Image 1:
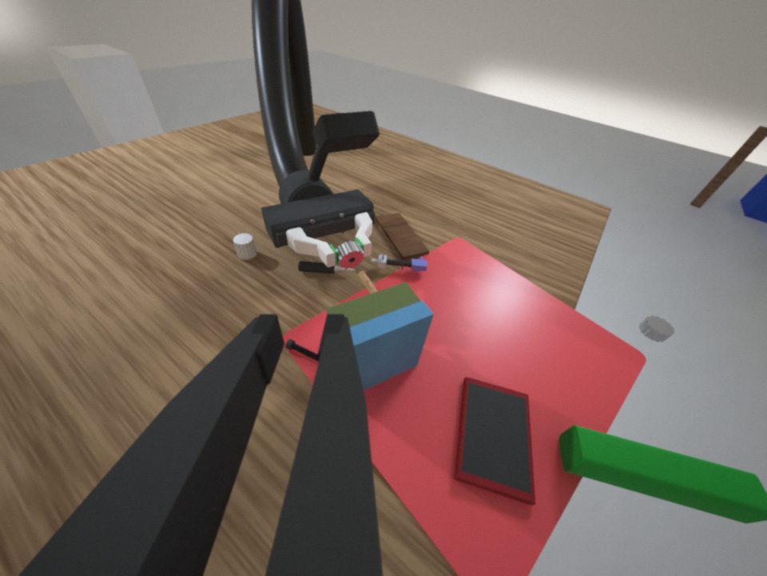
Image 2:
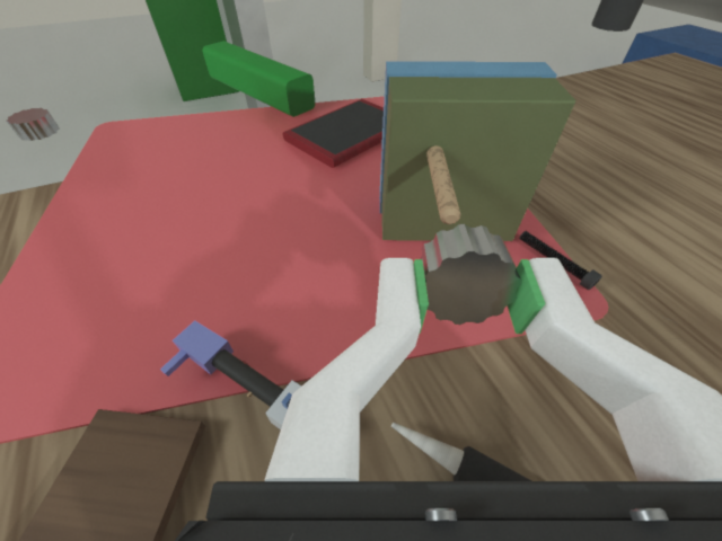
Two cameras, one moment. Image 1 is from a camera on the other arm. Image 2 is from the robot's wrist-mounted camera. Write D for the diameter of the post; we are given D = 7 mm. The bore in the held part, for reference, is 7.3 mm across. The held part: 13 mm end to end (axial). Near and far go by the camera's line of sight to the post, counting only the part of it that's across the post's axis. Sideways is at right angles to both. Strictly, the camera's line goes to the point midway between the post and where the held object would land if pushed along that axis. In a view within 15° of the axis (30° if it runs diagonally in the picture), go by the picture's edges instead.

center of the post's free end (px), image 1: (360, 272)
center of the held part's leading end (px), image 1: (352, 260)
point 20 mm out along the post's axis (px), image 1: (352, 260)
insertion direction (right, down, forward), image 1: [0.47, 0.66, -0.58]
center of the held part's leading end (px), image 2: (461, 262)
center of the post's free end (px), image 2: (451, 219)
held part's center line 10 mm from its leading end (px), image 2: (467, 283)
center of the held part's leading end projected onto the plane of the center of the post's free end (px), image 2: (450, 219)
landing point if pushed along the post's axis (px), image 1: (360, 272)
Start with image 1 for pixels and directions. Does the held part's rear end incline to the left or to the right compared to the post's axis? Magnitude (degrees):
7 deg right
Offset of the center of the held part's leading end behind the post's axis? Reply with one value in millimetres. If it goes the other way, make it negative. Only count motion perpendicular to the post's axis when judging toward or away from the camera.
+0.1
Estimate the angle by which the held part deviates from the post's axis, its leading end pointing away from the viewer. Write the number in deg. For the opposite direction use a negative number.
+8
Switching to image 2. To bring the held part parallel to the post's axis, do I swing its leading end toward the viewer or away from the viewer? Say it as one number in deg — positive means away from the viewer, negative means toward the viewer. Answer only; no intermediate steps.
-10
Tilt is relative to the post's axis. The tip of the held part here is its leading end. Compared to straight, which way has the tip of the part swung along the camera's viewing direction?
Away from the camera
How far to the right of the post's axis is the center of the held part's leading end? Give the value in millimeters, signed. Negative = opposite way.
-0.1
